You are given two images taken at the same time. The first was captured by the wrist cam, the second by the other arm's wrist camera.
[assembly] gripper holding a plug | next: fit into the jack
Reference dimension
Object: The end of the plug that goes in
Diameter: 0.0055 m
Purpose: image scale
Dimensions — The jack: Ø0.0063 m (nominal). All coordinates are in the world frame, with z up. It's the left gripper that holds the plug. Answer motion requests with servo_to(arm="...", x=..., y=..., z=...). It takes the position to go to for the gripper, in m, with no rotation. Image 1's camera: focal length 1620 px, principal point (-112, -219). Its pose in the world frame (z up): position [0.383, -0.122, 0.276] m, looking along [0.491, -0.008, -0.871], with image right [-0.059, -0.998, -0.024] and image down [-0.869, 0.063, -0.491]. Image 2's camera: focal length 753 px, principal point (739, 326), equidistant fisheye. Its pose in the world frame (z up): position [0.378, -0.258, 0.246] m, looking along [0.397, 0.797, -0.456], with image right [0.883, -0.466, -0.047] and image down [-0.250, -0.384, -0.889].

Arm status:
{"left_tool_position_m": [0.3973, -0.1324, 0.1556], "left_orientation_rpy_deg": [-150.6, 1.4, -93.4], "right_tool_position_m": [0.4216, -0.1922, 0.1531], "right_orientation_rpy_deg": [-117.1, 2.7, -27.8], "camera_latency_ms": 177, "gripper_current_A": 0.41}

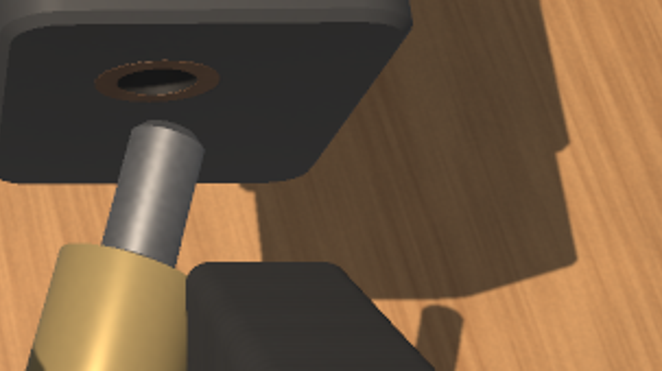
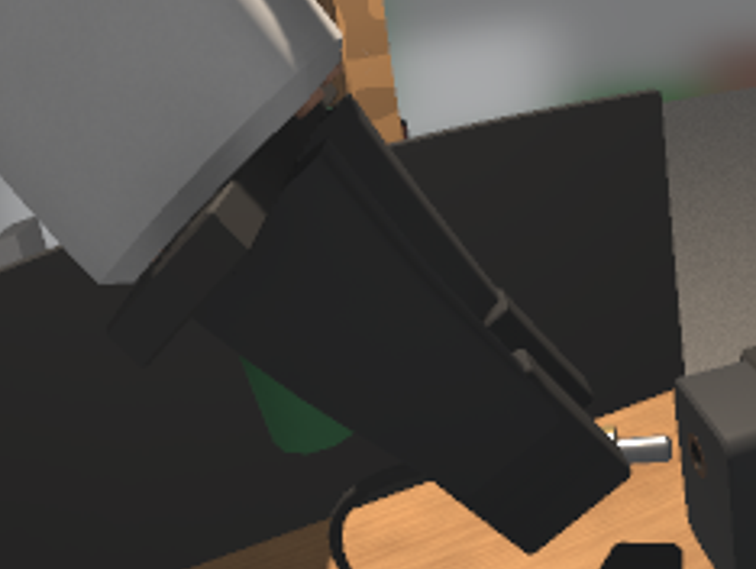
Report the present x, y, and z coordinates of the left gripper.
[0.3973, -0.1324, 0.1556]
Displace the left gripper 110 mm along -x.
servo_to(arm="left", x=0.2873, y=-0.1324, z=0.1556)
